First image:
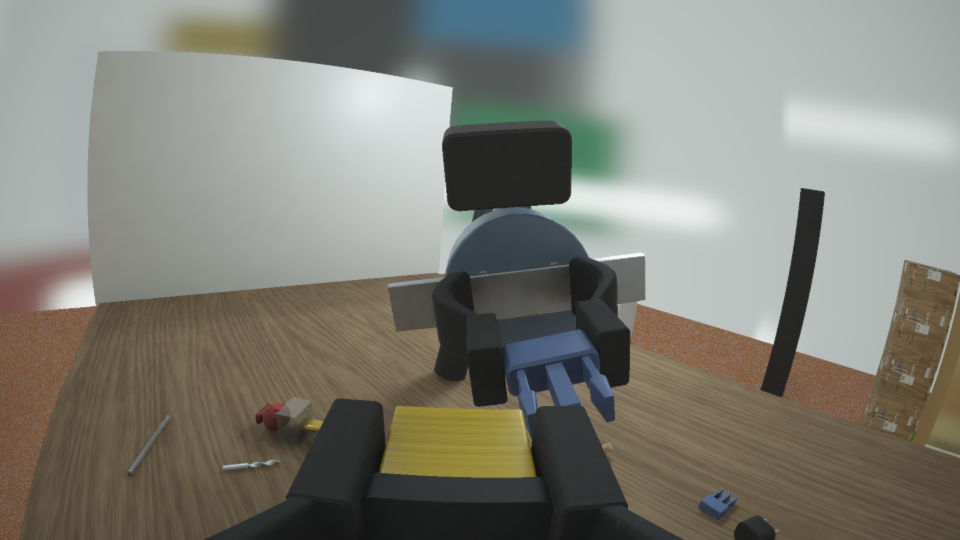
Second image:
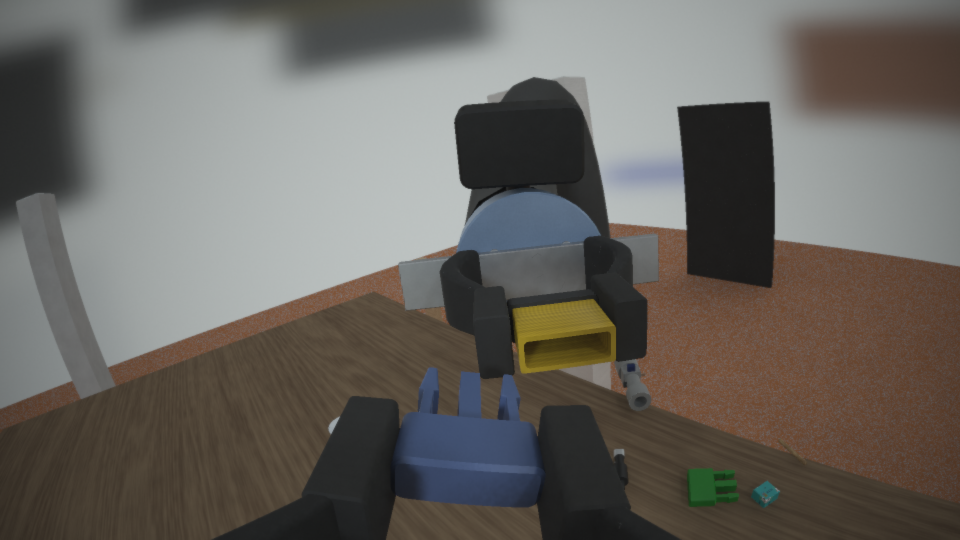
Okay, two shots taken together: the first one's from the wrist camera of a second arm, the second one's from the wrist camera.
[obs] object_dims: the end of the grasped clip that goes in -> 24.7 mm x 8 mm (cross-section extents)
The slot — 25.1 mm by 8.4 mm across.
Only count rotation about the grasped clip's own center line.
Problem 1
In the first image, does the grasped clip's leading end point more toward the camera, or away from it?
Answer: Toward
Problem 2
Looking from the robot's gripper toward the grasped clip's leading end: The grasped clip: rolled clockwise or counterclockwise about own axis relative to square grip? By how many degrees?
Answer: Clockwise, 4°
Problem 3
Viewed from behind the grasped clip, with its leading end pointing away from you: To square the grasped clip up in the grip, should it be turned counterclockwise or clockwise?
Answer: Counterclockwise
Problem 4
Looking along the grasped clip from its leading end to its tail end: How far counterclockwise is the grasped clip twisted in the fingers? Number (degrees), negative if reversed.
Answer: 4
